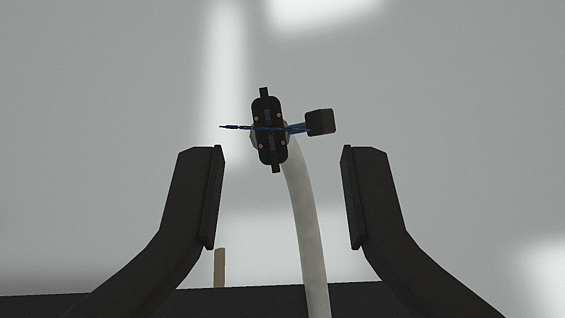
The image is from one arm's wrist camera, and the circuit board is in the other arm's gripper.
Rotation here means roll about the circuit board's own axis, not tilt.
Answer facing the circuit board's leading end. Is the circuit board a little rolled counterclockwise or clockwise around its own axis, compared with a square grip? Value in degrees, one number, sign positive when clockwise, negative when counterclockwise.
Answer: 12
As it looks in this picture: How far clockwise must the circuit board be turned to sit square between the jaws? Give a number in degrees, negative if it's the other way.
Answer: -12
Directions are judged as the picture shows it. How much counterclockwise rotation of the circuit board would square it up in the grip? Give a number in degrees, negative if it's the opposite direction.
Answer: 12
